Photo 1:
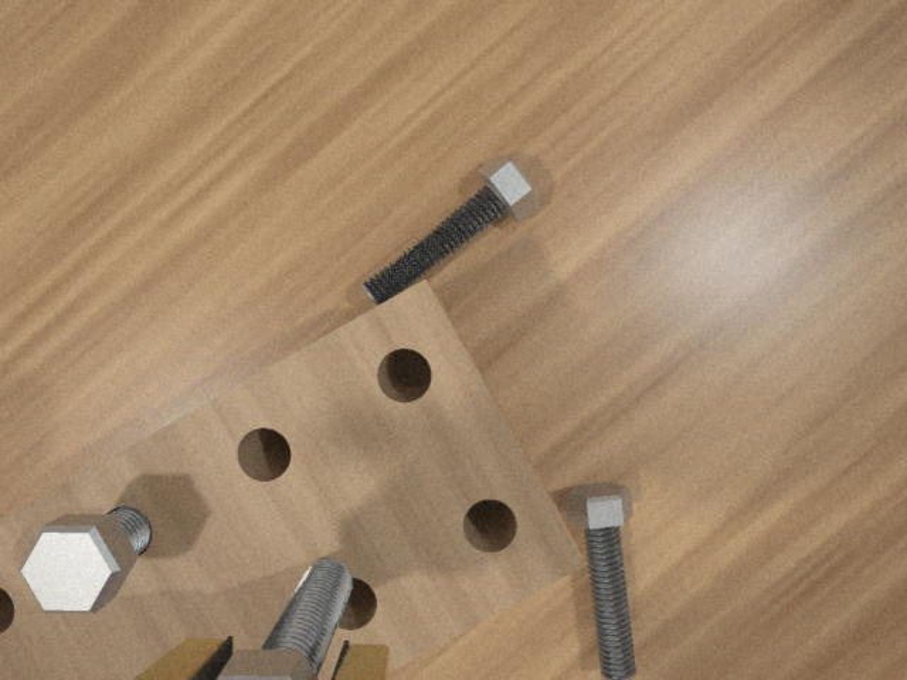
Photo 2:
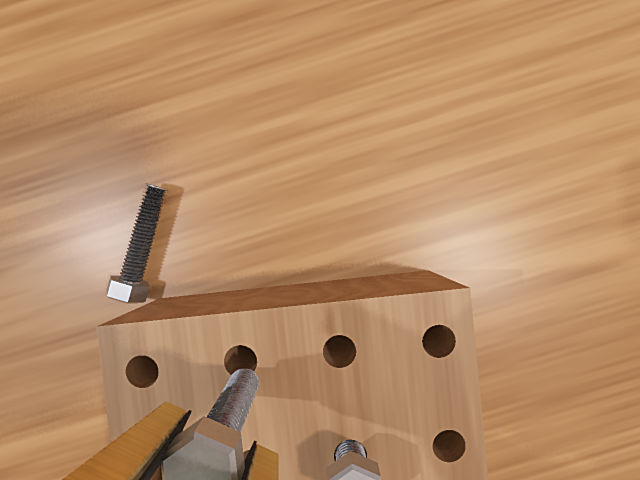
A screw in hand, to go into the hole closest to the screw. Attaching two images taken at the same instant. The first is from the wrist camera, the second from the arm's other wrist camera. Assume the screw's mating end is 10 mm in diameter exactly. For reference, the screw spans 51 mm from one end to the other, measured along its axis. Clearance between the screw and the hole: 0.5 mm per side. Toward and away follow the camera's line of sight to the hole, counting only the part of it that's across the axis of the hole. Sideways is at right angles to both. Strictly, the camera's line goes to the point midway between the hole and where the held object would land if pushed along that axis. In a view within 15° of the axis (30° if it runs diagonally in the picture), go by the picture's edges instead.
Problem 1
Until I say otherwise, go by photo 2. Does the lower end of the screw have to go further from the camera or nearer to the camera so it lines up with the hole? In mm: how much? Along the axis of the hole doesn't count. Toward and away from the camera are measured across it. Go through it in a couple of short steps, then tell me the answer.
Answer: Photo 2: tip at (244, 382), hole at (240, 361)
Photo 1: tip at (328, 581), hole at (350, 603)
Let g be the gap along the axis, d the offset away from photo 2's camera, and s the offset to the right in photo 2
s ≈ 4.5 mm
In photo 2 it looks 4.9 mm out along the axis: 0.36 g + 0.93 d - 0.04 s = 4.9
In photo 1 it looks -2.5 mm out along the axis: 0.42 g - 0.88 d + 0.24 s = -2.5
Solving: g = 1.6 mm, d = 4.8 mm
So: nearer, 4.8 mm

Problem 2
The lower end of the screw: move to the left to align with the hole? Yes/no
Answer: yes

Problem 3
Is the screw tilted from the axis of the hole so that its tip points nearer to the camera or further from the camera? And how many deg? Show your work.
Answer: If it were straight, the screw would be seen about 23° from end-on
It's seen about 23° from end-on
Its rear end leans 23 - 23 = 0°
So: 0°

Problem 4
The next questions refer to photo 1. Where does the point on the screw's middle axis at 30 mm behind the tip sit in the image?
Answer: (292, 656)

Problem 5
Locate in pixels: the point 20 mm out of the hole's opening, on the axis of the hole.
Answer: (332, 652)

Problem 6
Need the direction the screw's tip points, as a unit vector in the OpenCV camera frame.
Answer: [0.01, -0.04, 1.00]

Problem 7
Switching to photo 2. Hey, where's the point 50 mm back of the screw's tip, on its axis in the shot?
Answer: (199, 473)

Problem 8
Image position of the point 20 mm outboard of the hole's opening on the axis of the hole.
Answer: (226, 384)

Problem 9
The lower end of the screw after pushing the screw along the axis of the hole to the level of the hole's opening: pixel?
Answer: (245, 380)

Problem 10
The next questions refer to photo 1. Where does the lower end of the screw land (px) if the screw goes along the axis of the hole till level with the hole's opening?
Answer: (330, 578)

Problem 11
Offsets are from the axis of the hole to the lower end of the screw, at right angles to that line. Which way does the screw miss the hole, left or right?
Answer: left
